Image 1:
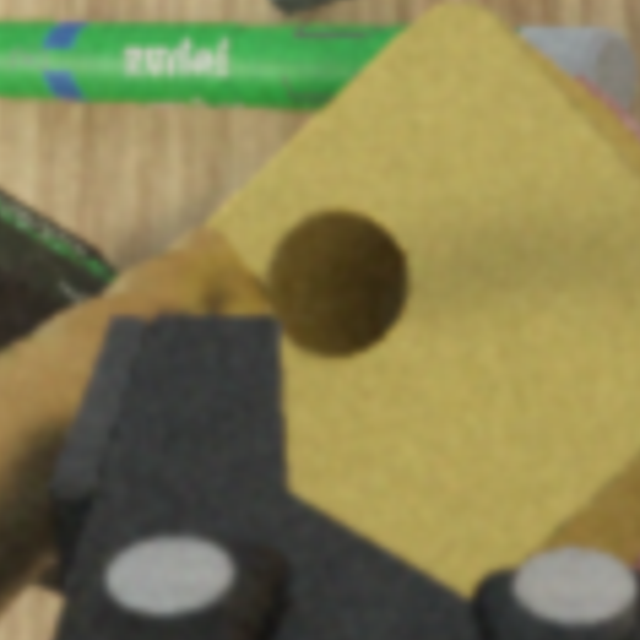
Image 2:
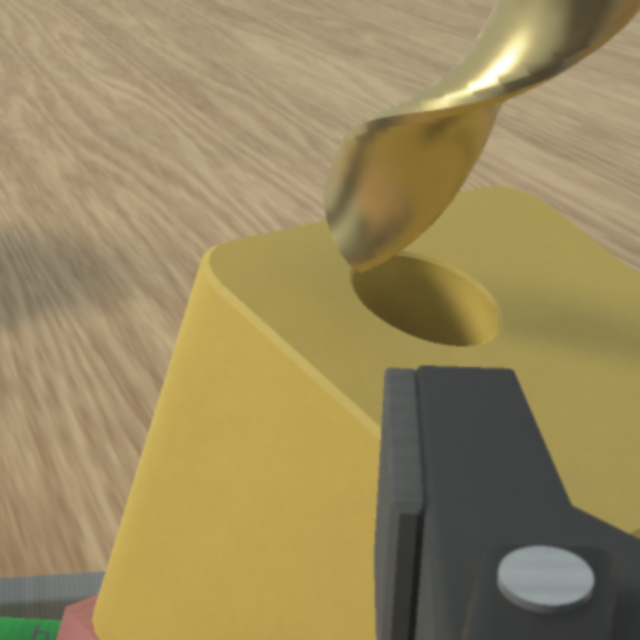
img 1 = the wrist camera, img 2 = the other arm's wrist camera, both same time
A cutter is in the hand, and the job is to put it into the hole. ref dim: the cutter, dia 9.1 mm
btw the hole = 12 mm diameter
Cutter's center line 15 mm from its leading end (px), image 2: (464, 98)
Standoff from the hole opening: 4.4 mm

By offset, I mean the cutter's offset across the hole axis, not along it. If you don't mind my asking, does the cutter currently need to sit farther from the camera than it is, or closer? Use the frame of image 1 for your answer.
closer

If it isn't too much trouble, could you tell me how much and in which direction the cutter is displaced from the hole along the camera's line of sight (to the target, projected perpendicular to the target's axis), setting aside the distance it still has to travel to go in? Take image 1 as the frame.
7.4 mm away from the camera

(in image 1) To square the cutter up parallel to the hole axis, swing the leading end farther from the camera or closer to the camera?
Closer

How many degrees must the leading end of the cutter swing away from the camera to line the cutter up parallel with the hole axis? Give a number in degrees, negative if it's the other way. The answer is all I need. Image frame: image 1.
-19
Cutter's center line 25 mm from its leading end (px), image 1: (168, 325)
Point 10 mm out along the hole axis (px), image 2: (470, 188)

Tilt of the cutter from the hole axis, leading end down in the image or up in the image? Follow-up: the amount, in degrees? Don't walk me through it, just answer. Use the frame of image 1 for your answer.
9° up

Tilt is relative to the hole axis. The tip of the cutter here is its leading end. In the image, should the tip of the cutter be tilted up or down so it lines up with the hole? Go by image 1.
down
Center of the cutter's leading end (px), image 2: (348, 224)
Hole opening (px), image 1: (337, 283)
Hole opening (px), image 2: (427, 296)
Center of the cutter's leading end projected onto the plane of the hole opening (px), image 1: (246, 285)
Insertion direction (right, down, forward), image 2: [-0.33, 0.77, 0.55]
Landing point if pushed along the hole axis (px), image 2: (331, 271)

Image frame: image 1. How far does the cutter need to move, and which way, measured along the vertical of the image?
2.3 mm toward the top
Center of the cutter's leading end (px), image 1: (223, 278)
